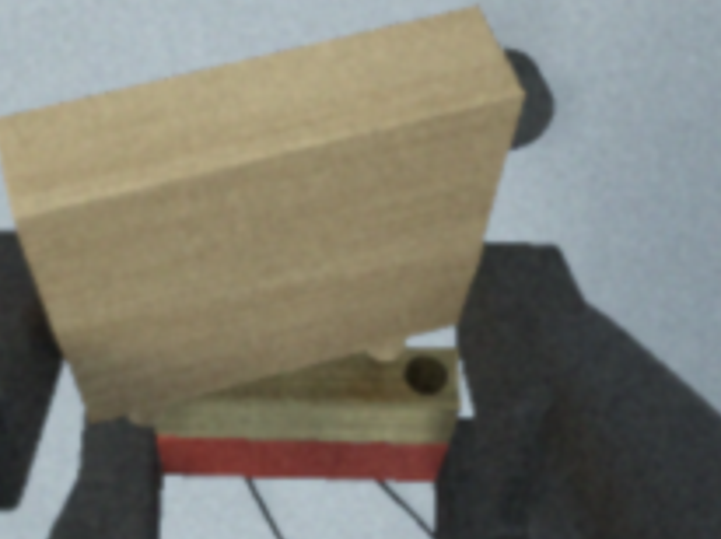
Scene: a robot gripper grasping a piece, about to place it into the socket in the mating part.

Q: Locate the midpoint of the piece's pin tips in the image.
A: [267, 376]
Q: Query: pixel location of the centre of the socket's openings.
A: [306, 372]
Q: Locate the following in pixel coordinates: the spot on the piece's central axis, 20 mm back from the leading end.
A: [264, 280]
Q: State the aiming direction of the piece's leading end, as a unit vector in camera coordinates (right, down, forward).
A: [0.02, 0.48, 0.88]
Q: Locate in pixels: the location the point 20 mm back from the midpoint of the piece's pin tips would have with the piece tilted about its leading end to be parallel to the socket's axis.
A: [270, 281]
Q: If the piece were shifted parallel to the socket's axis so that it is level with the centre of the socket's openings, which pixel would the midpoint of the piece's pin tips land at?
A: [267, 389]
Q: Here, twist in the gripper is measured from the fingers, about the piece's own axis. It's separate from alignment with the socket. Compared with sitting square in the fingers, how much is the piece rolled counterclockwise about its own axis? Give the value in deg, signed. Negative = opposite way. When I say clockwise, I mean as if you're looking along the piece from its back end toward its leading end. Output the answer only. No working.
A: +17
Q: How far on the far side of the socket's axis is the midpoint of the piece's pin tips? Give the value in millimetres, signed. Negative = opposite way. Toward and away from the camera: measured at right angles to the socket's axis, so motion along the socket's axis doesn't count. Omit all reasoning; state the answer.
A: -2.4
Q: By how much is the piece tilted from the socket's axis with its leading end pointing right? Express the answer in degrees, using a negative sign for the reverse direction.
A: +2
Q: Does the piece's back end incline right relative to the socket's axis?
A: no
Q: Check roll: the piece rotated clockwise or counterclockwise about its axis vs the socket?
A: counterclockwise
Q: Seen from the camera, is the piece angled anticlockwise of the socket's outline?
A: Yes
